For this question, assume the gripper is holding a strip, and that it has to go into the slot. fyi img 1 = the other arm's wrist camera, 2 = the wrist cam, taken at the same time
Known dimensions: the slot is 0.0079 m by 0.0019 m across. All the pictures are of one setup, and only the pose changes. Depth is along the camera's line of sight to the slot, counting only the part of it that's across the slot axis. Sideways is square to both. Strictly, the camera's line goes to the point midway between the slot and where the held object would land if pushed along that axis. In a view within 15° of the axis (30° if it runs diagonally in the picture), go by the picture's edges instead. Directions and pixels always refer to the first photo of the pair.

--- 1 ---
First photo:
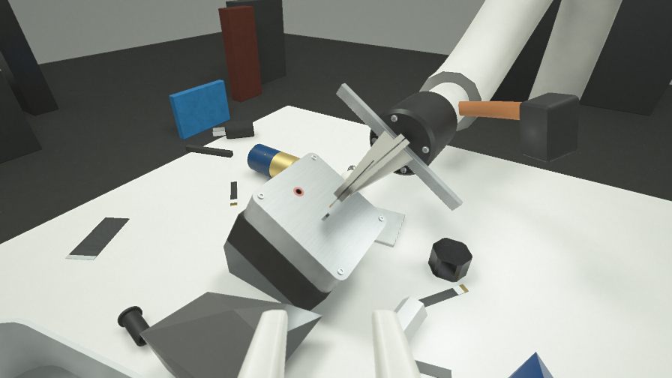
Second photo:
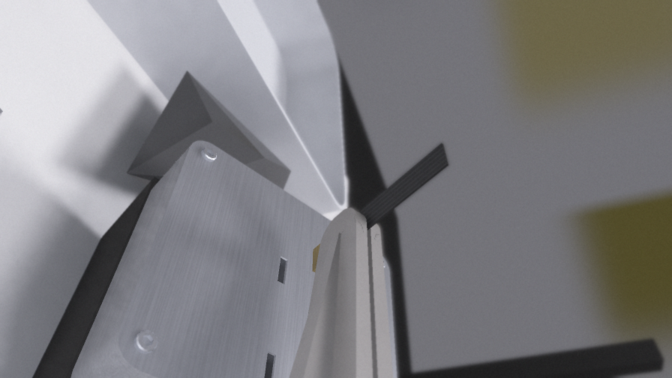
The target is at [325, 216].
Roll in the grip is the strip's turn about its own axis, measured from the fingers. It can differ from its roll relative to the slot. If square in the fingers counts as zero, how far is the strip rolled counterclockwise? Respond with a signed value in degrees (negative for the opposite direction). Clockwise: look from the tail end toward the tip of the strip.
+5

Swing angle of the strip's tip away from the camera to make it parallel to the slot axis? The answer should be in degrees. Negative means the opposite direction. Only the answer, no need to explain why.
0

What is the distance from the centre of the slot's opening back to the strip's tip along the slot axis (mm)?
11 mm

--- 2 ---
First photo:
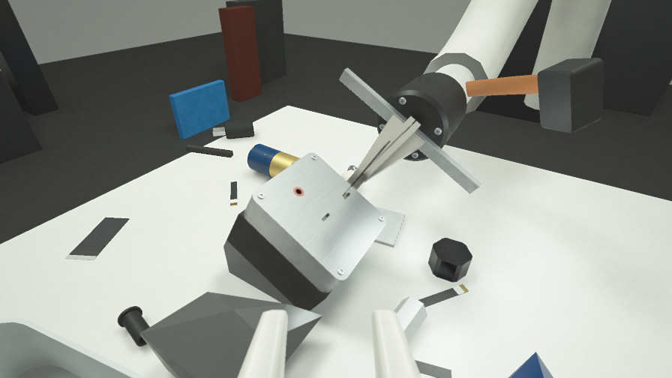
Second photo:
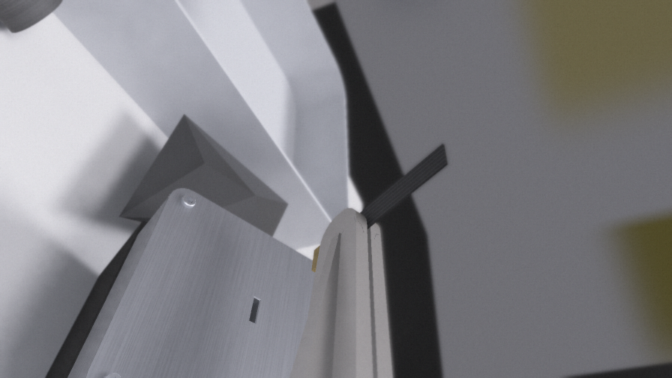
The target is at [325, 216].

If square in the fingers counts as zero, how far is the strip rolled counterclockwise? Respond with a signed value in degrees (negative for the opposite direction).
0

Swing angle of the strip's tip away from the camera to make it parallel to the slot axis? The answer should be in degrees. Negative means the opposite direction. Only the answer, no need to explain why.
0

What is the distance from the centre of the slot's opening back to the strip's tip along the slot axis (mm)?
28 mm

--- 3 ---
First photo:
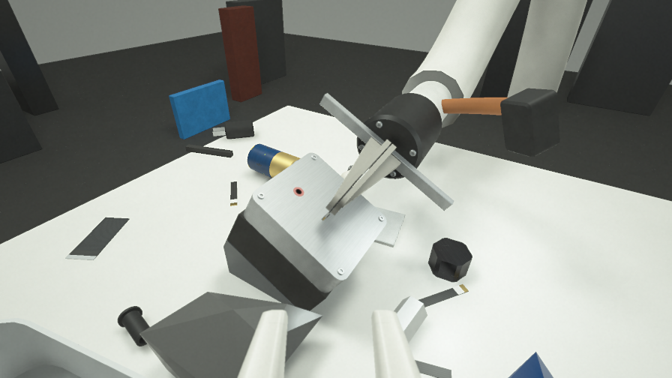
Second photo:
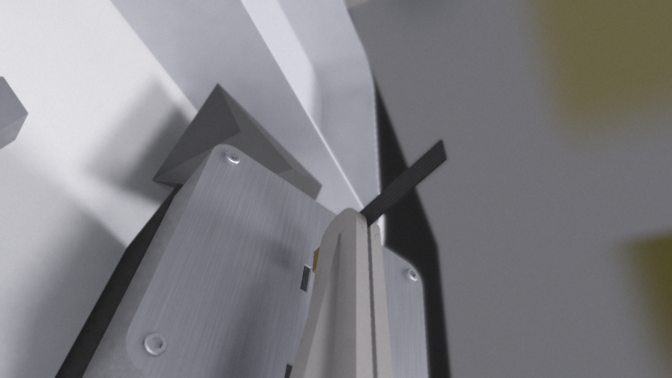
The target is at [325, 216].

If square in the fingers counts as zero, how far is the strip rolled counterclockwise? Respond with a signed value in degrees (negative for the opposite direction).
0

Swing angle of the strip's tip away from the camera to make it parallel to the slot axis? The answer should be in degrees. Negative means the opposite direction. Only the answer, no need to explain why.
-2

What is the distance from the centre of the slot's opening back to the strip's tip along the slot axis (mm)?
3 mm

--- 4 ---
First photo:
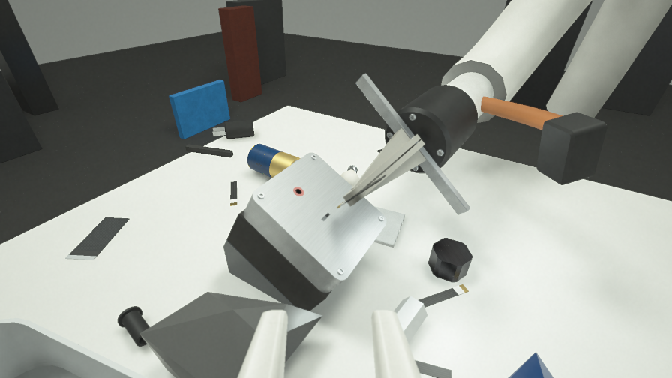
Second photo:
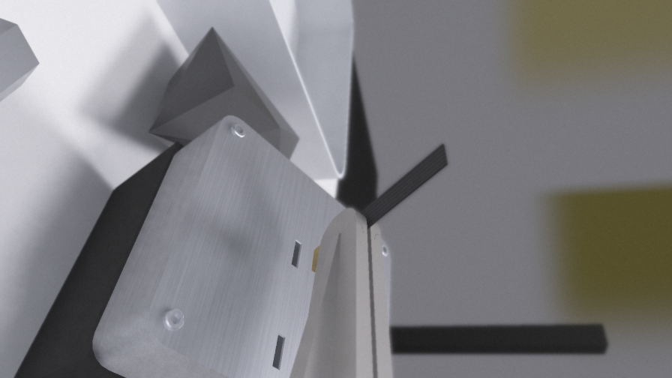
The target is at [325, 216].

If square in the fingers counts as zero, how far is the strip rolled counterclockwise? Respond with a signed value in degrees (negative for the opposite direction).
0

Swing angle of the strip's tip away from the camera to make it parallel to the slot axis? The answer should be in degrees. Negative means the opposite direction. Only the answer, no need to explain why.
-7

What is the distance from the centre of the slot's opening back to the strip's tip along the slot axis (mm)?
10 mm

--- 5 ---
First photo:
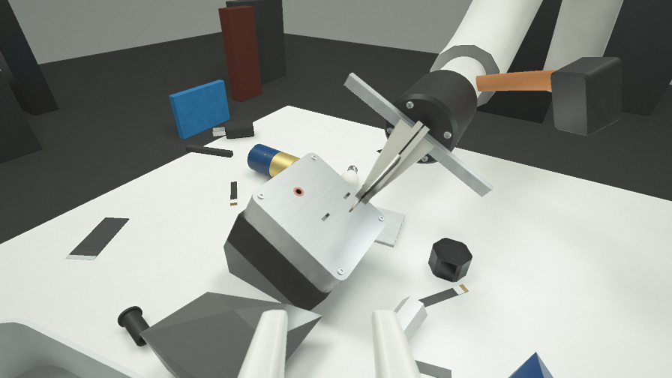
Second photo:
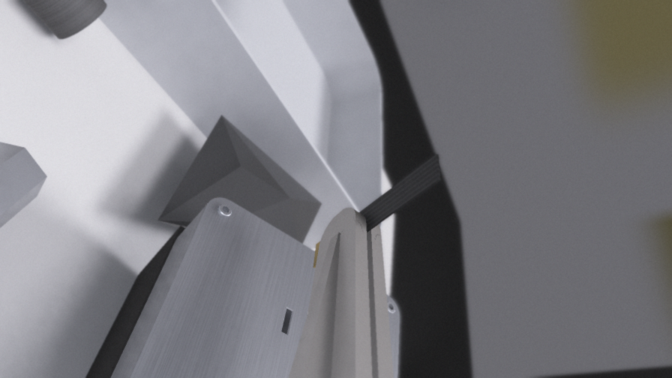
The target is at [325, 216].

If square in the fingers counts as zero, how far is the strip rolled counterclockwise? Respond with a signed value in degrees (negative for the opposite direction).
+6

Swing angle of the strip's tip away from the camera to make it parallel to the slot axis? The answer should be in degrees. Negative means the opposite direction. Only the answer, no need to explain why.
+5

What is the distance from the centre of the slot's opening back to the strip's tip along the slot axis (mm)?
26 mm
